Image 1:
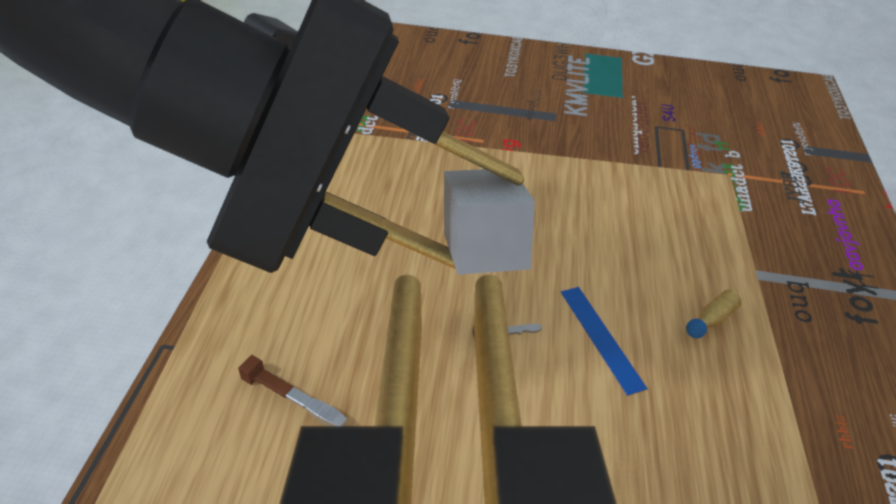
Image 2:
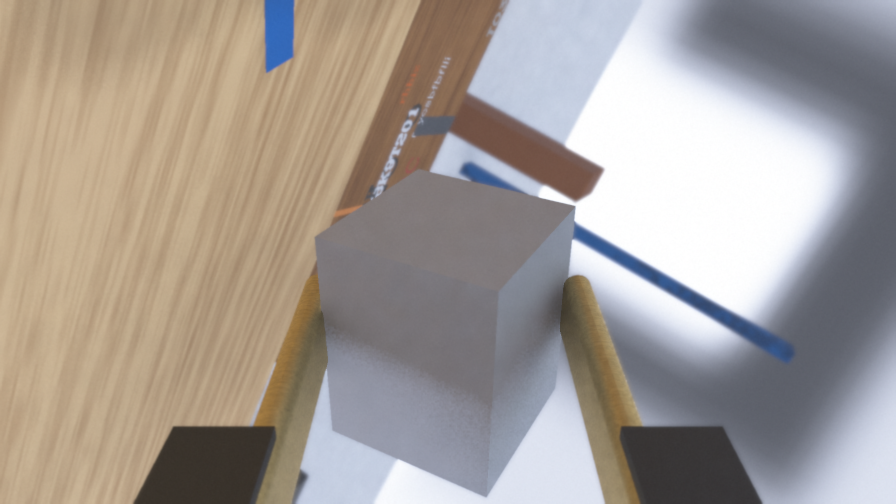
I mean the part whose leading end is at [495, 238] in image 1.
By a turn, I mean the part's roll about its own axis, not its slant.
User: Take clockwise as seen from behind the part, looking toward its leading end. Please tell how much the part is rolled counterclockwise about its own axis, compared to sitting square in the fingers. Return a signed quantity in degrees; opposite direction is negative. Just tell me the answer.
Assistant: -28.7

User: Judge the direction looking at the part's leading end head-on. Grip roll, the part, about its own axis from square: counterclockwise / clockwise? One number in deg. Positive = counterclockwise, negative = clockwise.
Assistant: 28.7
